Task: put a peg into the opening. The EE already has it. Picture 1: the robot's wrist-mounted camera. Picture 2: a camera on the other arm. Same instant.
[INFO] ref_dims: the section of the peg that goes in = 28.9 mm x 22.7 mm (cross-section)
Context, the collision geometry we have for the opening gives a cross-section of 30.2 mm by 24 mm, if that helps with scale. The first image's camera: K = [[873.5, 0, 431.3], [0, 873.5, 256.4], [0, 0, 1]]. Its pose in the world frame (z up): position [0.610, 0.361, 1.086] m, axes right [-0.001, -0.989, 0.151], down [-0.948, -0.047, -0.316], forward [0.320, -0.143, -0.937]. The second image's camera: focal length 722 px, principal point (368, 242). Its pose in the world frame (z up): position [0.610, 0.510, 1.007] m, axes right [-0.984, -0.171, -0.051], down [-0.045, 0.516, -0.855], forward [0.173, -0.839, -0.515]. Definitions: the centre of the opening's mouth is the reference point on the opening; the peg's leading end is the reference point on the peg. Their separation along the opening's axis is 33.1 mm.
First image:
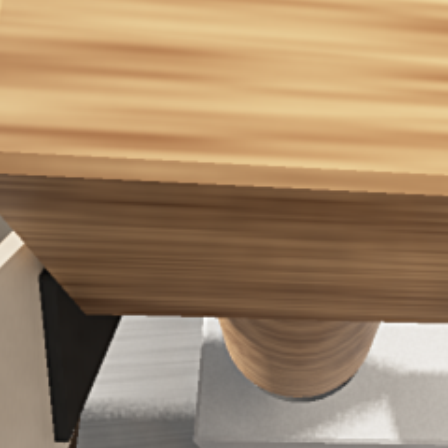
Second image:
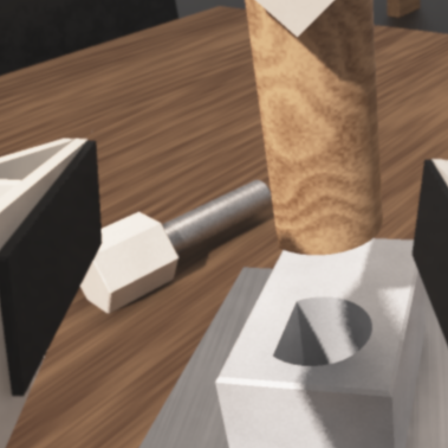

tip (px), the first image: (300, 322)
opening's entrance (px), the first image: (301, 337)
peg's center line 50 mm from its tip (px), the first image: (303, 234)
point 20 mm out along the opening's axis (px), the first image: (302, 315)
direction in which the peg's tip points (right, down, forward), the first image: [-0.15, 0.32, 0.94]
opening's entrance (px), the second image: (316, 329)
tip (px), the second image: (324, 224)
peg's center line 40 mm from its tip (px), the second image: (308, 63)
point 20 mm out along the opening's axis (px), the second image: (309, 266)
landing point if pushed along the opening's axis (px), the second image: (334, 331)
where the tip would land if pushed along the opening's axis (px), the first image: (298, 358)
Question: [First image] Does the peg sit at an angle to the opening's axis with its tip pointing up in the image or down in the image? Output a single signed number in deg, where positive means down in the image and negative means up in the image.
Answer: 0
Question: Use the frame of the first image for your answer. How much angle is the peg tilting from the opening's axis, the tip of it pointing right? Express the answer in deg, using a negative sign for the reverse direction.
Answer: 0
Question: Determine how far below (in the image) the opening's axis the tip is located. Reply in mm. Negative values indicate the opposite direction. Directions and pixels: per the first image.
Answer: +5
